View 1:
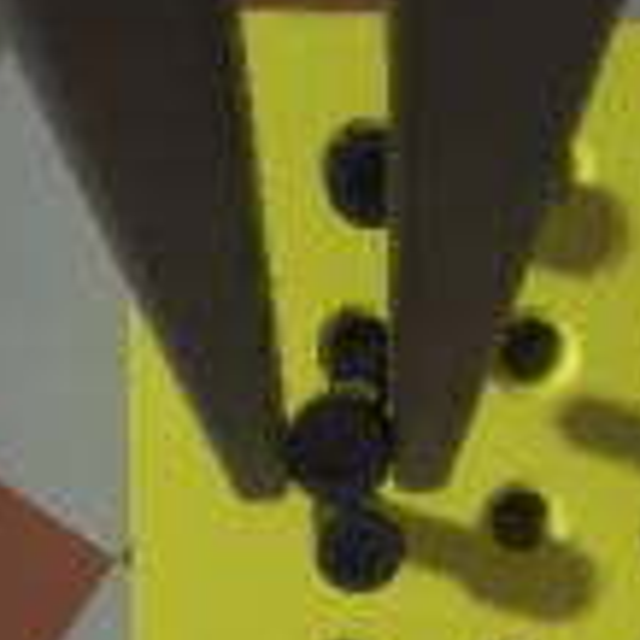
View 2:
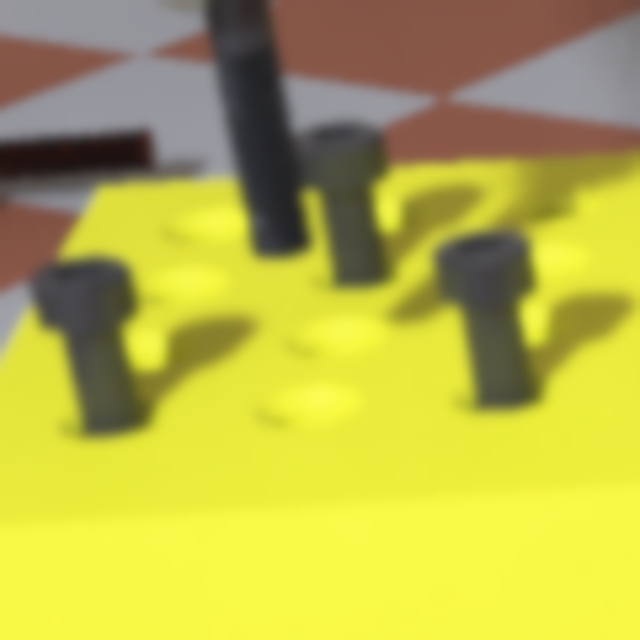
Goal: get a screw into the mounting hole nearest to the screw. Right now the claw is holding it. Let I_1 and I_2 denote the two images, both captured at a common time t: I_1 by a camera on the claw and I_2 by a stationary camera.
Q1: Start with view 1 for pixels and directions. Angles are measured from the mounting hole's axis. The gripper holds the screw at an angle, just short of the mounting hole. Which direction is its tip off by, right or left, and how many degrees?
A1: Right, 5 degrees
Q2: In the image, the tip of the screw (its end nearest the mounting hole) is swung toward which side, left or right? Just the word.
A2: right
